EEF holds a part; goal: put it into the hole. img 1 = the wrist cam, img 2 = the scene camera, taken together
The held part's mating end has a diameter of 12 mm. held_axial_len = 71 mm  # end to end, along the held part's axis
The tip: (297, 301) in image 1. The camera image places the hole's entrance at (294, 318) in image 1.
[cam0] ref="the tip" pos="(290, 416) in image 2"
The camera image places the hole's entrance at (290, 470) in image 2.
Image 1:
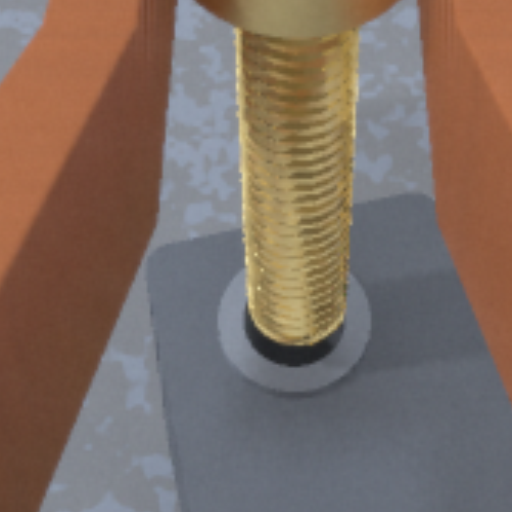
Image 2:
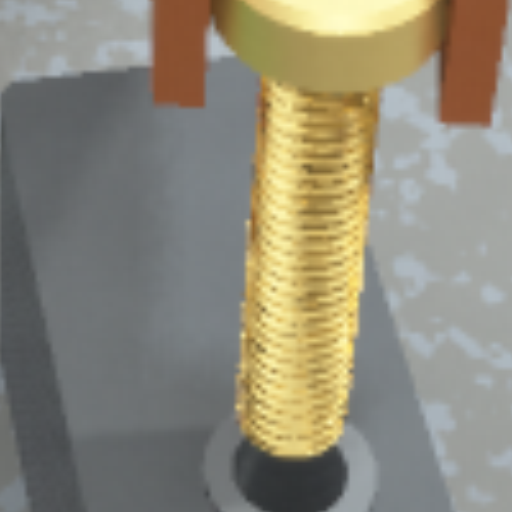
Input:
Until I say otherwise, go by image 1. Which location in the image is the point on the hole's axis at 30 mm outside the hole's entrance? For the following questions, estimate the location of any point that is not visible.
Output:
(294, 176)
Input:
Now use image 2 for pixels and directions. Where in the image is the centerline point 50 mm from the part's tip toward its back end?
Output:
(319, 93)
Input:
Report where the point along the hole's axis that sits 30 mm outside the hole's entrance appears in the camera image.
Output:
(306, 288)
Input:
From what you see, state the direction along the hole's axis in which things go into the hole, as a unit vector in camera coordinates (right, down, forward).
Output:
[0.00, 0.80, 0.60]
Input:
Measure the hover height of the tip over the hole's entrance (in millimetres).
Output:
7.0 mm
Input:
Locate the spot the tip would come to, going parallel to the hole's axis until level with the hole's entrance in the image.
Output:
(286, 456)
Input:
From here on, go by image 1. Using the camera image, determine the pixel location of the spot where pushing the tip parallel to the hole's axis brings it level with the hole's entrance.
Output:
(297, 331)
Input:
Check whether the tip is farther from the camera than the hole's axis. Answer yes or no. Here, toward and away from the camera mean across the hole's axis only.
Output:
No
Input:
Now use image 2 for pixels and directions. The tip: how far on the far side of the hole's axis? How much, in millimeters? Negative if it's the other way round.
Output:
1.7
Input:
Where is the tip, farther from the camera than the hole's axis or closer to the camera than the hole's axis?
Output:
Farther
